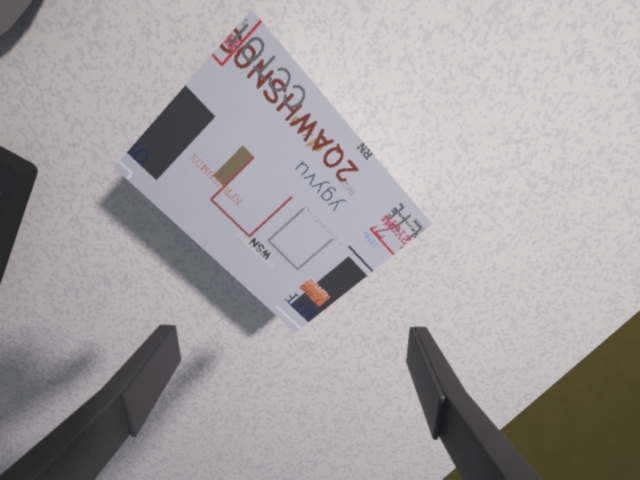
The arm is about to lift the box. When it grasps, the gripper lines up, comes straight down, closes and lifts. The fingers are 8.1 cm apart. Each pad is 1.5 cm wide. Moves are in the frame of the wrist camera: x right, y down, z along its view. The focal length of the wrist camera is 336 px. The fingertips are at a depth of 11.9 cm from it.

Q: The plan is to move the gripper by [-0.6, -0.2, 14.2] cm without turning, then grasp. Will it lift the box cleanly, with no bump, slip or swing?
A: No

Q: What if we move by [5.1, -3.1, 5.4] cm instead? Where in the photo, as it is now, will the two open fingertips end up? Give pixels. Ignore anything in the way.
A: [322, 250] and [479, 251]

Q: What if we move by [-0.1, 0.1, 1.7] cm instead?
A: [194, 331] and [394, 332]

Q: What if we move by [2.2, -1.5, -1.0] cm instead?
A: [233, 305] and [482, 306]

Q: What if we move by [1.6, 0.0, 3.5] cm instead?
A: [245, 319] and [421, 320]

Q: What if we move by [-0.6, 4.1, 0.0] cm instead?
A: [162, 456] and [390, 459]

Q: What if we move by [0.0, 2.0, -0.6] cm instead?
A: [171, 409] and [412, 411]

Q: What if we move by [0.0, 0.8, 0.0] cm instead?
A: [179, 366] and [407, 367]

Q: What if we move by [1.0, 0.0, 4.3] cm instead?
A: [237, 315] and [405, 316]
